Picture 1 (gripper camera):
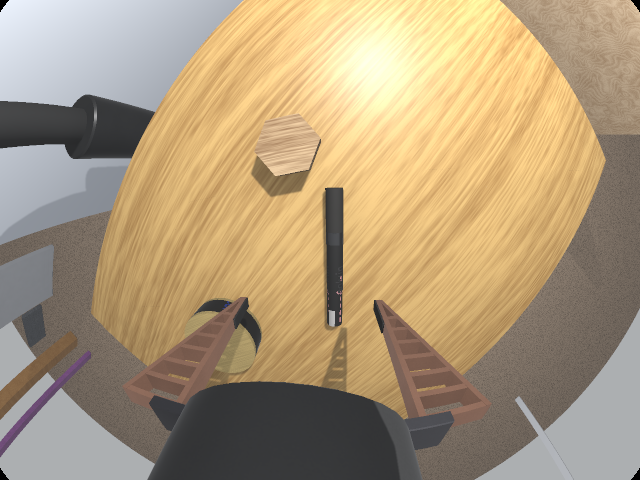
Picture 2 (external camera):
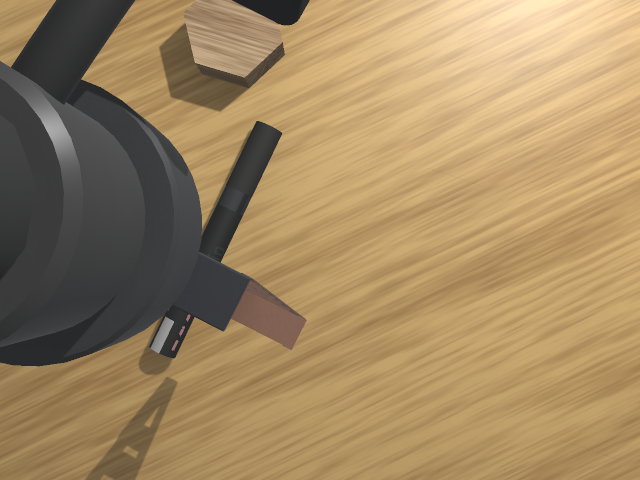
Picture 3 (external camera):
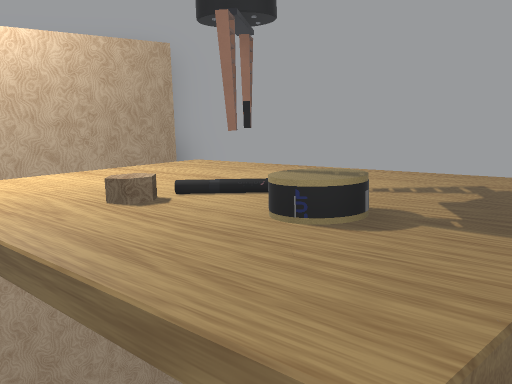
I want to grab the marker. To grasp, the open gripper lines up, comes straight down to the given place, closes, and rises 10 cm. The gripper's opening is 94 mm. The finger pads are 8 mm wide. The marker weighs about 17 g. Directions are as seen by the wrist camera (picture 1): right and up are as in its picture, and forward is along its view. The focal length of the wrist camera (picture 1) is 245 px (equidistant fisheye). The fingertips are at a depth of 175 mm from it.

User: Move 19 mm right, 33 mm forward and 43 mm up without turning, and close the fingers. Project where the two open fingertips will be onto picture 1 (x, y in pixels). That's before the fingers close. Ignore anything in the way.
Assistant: (278, 244) and (387, 245)

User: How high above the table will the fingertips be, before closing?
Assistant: 29 mm

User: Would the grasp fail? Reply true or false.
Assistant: true

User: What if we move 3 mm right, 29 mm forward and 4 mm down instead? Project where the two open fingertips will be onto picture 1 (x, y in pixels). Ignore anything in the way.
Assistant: (261, 298) and (370, 299)

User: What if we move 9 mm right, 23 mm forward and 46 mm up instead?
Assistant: (265, 240) and (379, 242)
